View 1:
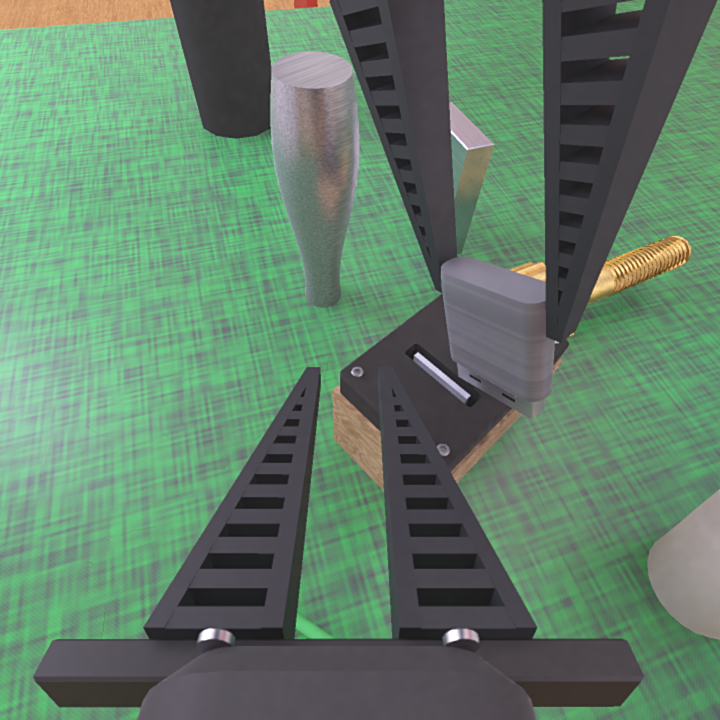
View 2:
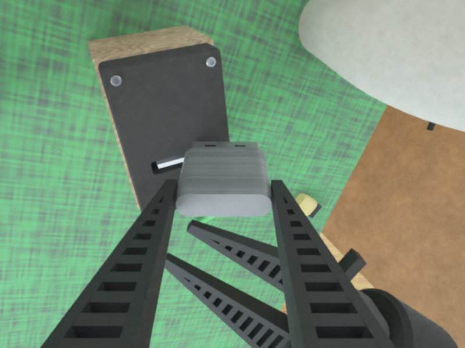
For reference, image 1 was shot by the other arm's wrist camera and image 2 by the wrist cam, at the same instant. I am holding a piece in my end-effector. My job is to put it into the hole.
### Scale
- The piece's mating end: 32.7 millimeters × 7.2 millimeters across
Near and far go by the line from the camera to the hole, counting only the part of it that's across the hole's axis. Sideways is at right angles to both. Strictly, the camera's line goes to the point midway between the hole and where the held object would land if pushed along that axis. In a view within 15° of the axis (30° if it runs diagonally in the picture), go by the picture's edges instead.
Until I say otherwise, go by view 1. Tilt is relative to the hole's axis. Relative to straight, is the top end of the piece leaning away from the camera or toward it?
It leans 7 degrees away from the camera.
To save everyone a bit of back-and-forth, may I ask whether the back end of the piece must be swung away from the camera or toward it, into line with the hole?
Toward
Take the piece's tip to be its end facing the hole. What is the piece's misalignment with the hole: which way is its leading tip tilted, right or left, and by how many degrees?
Right, 21 degrees
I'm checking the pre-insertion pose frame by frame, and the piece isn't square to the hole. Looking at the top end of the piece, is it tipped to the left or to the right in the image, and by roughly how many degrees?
To the left, about 21°
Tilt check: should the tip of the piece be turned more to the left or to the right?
left
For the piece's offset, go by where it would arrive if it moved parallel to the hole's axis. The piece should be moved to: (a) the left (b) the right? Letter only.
a
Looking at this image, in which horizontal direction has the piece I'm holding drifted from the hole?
To the right.
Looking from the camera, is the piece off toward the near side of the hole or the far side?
Near side
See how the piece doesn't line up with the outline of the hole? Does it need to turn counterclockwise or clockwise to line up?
counterclockwise
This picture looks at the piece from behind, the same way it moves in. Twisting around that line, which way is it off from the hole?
Clockwise.
